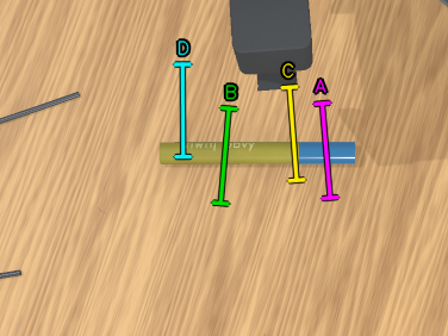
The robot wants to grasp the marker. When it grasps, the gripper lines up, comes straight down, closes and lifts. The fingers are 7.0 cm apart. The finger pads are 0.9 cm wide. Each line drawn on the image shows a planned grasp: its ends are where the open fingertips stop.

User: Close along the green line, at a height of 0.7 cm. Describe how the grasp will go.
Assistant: It's held firmly, and lifts cleanly.
